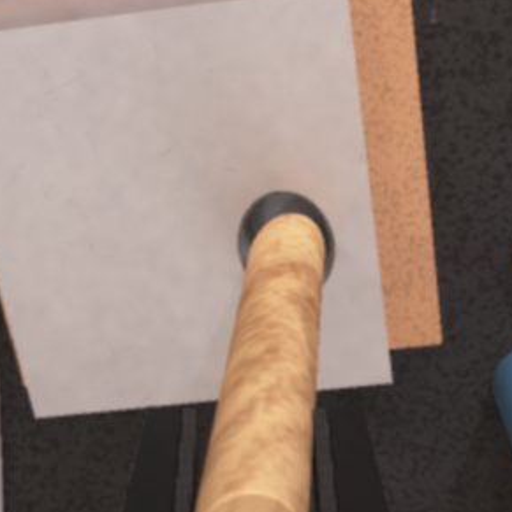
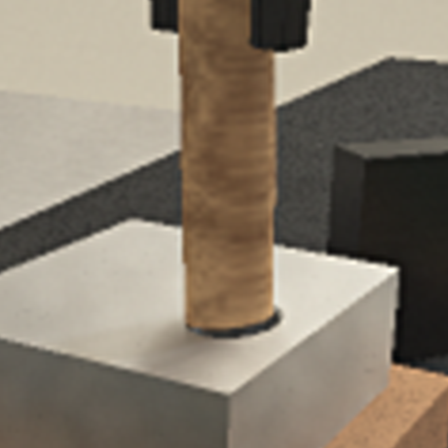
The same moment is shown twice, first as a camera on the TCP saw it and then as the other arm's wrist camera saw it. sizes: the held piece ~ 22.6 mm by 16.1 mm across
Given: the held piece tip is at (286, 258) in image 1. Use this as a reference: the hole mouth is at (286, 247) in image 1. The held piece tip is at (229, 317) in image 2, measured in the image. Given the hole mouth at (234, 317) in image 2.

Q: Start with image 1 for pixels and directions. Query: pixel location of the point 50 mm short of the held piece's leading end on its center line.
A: (267, 393)

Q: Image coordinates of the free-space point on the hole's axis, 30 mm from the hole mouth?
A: (285, 324)

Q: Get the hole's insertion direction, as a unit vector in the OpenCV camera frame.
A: [0.03, -0.39, 0.92]

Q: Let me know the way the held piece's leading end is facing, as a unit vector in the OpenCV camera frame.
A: [0.09, -0.35, 0.93]

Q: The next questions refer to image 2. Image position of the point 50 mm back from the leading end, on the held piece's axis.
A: (228, 94)

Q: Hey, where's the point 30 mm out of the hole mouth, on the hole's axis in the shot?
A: (238, 191)

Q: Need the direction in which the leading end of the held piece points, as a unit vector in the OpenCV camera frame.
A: [-0.01, 0.92, 0.39]

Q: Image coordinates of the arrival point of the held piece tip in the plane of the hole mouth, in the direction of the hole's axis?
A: (229, 320)

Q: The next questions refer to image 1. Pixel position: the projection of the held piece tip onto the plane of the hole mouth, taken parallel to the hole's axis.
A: (286, 256)

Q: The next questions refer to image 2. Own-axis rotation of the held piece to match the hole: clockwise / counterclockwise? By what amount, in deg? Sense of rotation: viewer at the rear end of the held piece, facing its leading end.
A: Counterclockwise, 25°

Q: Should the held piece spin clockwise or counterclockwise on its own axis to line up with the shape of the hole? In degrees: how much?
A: Counterclockwise, 25°

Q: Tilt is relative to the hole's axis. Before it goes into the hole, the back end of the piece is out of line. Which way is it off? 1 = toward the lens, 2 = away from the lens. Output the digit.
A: 2

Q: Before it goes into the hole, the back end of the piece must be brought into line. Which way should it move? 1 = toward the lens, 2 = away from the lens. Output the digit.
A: 1

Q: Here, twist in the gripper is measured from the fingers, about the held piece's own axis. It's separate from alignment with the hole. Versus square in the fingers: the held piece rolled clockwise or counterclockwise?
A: Clockwise

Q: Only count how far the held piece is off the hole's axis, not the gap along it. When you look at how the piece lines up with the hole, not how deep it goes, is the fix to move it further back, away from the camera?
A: Yes

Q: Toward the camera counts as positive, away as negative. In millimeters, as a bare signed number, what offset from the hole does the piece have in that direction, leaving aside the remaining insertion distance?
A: 1.8

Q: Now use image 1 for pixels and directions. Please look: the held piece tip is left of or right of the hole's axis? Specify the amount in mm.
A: 0.0 mm
